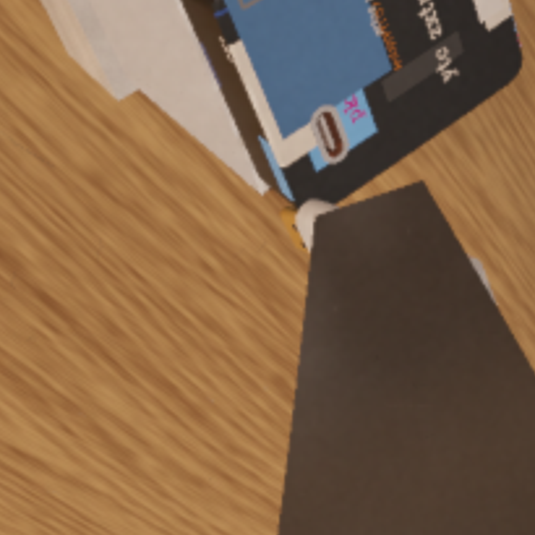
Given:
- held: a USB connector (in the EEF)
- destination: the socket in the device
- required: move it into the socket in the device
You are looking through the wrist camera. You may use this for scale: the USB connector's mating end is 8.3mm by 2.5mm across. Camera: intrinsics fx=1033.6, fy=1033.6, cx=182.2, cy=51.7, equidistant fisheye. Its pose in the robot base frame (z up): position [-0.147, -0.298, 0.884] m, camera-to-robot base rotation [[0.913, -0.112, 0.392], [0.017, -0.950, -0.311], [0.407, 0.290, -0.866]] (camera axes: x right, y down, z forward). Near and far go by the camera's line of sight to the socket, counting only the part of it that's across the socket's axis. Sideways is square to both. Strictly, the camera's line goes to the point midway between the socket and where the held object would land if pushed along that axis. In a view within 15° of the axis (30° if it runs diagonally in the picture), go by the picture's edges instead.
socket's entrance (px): (330, 134)
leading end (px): (292, 227)
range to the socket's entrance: 16.7 cm
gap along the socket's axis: 3 mm
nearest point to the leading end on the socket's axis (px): (341, 142)
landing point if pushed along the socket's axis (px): (282, 218)
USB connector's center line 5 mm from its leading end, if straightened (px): (308, 240)

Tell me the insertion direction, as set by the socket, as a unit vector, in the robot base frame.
[0.00, 0.00, -1.00]

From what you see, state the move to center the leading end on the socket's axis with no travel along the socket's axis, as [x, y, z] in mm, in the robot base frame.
[8.0, 13.4, 0.0]

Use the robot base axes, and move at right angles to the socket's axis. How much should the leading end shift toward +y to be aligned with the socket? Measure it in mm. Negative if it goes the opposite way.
13

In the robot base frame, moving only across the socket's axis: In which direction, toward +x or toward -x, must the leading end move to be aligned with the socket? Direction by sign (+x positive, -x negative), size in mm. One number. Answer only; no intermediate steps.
8

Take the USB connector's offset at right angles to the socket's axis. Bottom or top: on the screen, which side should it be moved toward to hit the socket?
top

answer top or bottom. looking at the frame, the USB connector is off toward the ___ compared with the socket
bottom

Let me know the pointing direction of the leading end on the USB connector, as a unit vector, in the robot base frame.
[-0.11, -0.18, -0.98]
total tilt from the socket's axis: 12°
